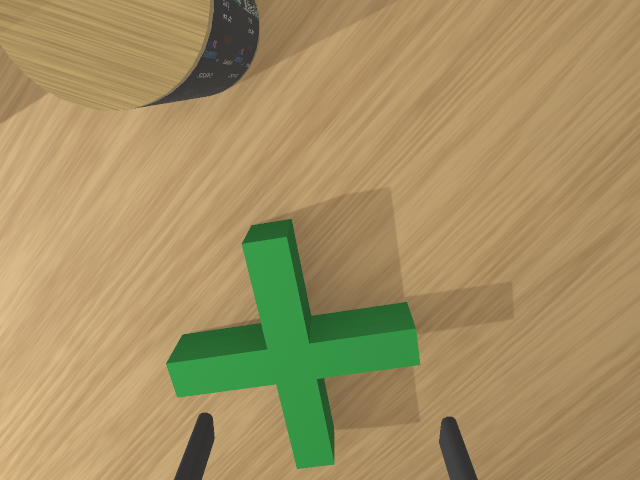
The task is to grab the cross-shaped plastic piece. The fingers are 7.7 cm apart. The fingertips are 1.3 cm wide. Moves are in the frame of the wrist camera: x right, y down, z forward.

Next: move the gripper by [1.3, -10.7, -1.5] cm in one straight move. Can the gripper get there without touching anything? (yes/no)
yes

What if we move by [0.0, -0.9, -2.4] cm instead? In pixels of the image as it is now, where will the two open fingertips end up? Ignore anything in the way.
[196, 427] and [460, 432]

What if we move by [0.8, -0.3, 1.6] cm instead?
[245, 401] and [449, 404]

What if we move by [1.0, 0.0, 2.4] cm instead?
[252, 401] and [448, 404]

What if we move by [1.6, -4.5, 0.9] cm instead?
[263, 293] and [475, 295]

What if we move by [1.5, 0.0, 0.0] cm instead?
[257, 425] and [482, 429]

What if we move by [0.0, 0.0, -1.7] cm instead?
[202, 447] and [453, 451]

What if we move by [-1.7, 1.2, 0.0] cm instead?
[165, 460] and [388, 464]

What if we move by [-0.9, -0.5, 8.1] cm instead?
[232, 353] and [380, 355]
